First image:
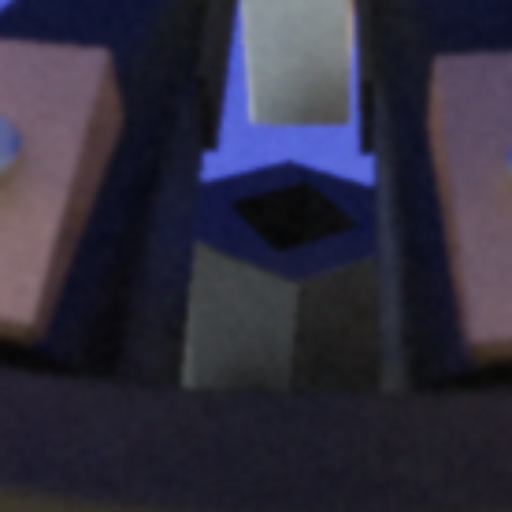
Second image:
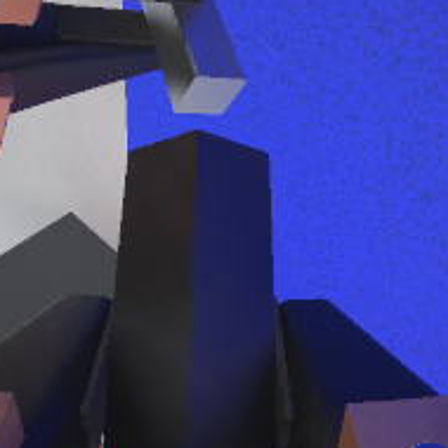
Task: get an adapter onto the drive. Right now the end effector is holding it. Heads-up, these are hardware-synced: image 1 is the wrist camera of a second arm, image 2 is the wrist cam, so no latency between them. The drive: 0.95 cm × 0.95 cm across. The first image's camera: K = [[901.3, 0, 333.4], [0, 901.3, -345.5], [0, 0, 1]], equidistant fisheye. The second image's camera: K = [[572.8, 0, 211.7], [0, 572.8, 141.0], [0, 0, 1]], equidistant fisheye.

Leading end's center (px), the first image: (293, 214)
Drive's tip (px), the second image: (209, 96)
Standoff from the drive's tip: 13 mm
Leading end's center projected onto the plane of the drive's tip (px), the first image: (289, 131)
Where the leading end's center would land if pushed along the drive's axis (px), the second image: (176, 98)
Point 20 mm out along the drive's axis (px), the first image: (305, 211)
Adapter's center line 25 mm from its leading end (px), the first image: (280, 375)

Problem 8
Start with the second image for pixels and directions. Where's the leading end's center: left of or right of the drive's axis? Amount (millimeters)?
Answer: Left, 5 mm
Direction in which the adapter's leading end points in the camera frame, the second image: [0.02, -0.84, 0.54]
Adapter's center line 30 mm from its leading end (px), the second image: (193, 376)

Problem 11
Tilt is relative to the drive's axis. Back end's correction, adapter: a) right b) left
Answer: a

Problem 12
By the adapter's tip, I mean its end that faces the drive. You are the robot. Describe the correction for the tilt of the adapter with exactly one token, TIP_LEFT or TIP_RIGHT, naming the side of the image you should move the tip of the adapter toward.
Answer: TIP_LEFT
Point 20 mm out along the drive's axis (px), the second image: (247, 206)

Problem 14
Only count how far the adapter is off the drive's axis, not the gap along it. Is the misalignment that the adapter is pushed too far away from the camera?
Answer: No

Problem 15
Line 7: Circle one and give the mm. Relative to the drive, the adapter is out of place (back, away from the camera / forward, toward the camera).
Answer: Forward, toward the camera, 2 mm
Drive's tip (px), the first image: (301, 91)

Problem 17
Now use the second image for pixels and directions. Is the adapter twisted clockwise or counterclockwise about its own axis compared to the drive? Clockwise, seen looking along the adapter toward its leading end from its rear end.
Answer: Clockwise
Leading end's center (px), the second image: (199, 170)

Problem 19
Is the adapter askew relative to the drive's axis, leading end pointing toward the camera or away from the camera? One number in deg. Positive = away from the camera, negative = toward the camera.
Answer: 6
